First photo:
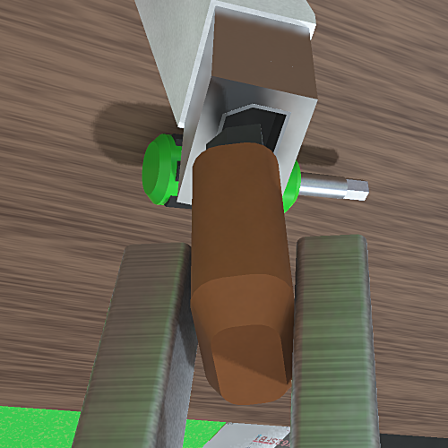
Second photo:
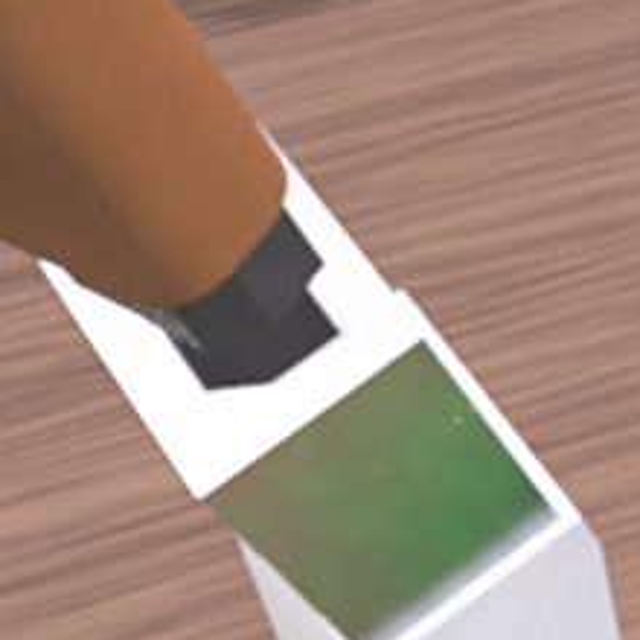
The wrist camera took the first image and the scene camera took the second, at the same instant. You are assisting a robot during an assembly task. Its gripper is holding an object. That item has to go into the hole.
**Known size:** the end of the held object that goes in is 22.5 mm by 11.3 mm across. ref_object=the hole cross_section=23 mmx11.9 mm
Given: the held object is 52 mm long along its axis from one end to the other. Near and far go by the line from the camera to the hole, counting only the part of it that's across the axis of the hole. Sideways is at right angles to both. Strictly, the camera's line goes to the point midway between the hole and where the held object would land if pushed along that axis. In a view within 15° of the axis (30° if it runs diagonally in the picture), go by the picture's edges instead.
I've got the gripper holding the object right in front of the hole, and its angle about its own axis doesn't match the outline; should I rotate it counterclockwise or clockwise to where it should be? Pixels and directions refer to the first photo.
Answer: Rotate it 21° clockwise.
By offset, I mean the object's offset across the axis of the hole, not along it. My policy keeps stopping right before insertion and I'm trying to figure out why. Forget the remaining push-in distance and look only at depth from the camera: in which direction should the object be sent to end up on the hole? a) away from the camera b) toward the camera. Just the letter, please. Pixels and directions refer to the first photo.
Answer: b
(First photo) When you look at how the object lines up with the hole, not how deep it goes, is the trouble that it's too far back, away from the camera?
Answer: Yes
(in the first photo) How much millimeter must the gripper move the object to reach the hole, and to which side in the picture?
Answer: 1.1 mm to the right
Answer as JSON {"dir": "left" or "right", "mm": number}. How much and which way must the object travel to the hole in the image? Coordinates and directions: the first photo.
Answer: {"dir": "right", "mm": 1.1}
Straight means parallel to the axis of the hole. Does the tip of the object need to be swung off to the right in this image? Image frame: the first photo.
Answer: Yes.
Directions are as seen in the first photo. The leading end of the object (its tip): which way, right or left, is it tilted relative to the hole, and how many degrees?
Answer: Left, 2°
